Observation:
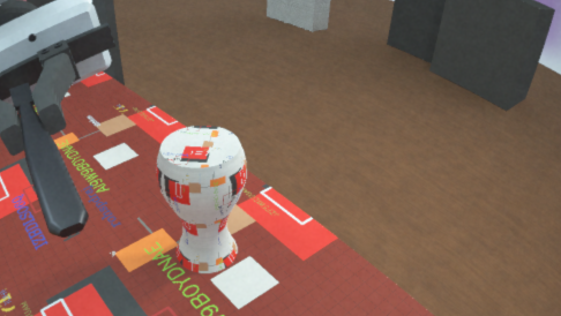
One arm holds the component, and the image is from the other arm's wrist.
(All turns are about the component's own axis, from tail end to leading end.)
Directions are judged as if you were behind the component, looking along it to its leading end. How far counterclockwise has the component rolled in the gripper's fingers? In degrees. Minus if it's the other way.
+9
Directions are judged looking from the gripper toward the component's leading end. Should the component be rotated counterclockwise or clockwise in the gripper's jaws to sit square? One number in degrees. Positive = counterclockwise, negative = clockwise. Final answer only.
-9
